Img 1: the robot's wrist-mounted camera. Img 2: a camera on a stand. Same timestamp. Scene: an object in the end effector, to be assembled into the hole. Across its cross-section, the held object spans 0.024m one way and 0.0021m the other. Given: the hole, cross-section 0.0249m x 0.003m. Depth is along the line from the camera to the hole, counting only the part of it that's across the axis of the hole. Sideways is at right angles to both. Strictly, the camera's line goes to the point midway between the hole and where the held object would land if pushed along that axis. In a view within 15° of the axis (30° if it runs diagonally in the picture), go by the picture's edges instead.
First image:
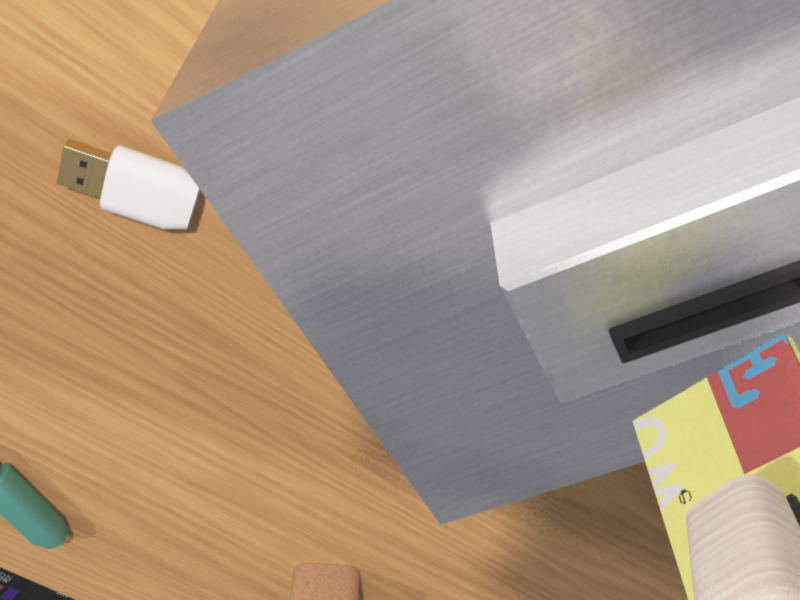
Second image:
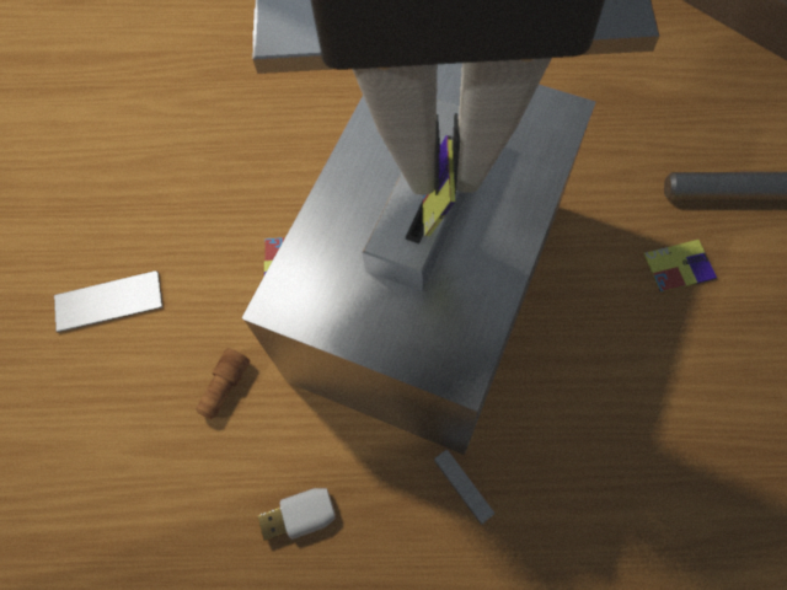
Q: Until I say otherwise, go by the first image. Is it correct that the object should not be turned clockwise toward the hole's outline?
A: No
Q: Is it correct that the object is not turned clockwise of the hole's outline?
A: Yes
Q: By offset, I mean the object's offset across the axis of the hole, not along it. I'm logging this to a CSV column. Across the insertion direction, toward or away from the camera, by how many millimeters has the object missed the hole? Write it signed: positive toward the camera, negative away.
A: -1.4
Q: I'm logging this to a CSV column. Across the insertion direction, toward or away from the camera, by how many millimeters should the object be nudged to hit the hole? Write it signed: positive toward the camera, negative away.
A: 1.4
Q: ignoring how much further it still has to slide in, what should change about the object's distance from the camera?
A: make it closer
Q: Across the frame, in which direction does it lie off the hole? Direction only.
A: left
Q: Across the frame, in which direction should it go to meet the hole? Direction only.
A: right
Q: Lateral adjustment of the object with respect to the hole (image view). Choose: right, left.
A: Right
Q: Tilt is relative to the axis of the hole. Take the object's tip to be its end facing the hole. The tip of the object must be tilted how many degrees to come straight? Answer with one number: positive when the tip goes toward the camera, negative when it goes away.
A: -16°
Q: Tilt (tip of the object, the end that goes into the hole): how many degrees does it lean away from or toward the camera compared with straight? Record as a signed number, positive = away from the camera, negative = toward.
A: -16°
